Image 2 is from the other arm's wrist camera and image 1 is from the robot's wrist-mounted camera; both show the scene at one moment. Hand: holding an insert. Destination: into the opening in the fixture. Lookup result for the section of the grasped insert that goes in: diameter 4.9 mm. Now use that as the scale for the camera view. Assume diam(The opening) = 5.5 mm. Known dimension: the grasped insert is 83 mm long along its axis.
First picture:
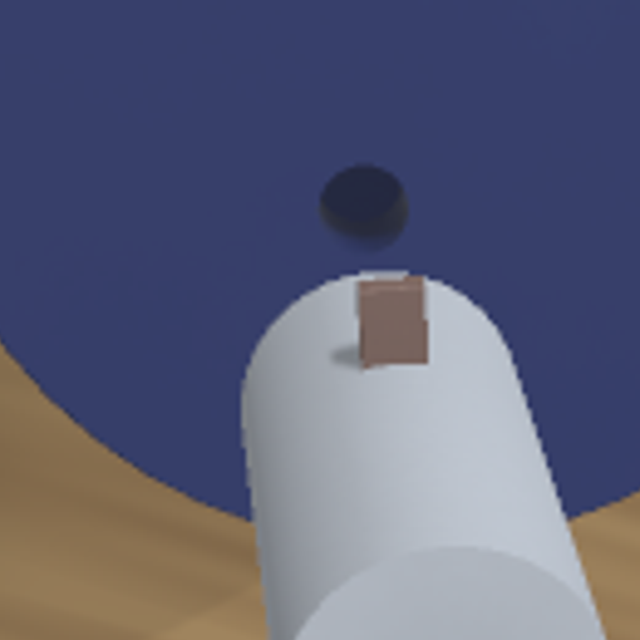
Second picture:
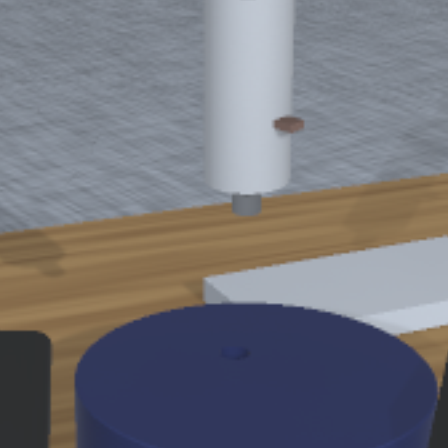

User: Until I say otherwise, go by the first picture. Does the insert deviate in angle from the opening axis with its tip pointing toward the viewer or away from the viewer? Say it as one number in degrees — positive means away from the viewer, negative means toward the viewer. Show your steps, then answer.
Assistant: Tip at (370,365)
30 mm back along its center line: (429,623)
If it were straight, that would be at (401,629)
The difference has a component of 2.6 px toward the viewer
At about 20.39 px/mm, that's 2.6 / 20.39 = 0.1 mm
Its tail end leans asin(0.1 / 30) = 0° that way
Answer: 0
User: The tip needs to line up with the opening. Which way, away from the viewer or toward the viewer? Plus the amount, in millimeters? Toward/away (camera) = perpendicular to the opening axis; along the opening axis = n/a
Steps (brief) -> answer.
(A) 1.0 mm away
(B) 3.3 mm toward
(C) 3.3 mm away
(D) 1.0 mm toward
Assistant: The first picture: tip at (370,365), opening at (363,210)
The second picture: tip at (246,210), opening at (234,352)
Let g be the gap along the axis, d the offset away from the first picture's camera, and s the offset to the right in the first picture
s ≈ -0.7 mm
In the first picture it looks 7.8 mm out along the axis: 0.33 g + 0.94 d + 0.01 s = 7.8
In the second picture it looks 23.8 mm out along the axis: 0.9 g + 0.26 d - 0.34 s = 23.8
Solving: g = 26.5 mm, d = -1.0 mm
Answer: A
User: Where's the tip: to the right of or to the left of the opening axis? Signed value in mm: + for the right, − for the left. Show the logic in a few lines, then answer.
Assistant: Tip at (370,365), opening at (363,210)
Gap along the axis ≈ 26.4 mm
Pushed straight in, it lands at (350,195)
Its miss has a component of 11.4 px to the left
Scale that way ≈ 16.59 px/mm
Offset = 11.4 / 16.59 = 0.7 mm
Answer: -0.7
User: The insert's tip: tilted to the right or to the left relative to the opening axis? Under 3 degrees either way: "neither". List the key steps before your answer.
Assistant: Tip at (370,365)
30 mm back along its center line: (429,623)
If it were straight, that would be at (401,629)
The difference has a component of 28.0 px to the right
At about 22.7 px/mm, that's 28.0 / 22.7 = 1.2 mm
Its tail end leans asin(1.2 / 30) = 2° that way, so its tip points to the left
Answer: neither
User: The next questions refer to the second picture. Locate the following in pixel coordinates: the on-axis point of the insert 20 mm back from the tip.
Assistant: (247,95)
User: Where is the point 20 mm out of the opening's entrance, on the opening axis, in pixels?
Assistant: (238,246)
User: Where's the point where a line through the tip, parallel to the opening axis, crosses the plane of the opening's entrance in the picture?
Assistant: (241,353)
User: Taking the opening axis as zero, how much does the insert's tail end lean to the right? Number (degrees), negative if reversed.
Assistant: -1
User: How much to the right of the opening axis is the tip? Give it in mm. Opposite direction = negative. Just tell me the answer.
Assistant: 1.2
